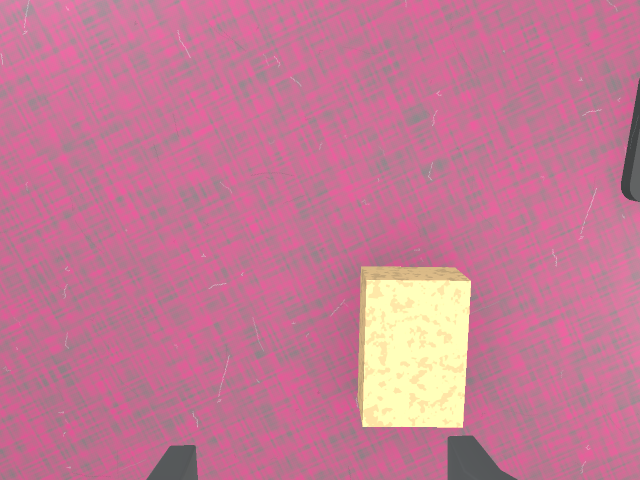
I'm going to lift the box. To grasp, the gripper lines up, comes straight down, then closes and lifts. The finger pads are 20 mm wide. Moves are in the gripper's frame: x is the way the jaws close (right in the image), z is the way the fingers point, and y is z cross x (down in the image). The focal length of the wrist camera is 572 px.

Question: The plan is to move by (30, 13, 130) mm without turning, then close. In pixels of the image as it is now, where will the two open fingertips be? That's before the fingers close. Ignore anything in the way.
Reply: (313, 351) and (447, 347)

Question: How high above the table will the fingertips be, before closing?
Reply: 10 mm

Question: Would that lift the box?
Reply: No.
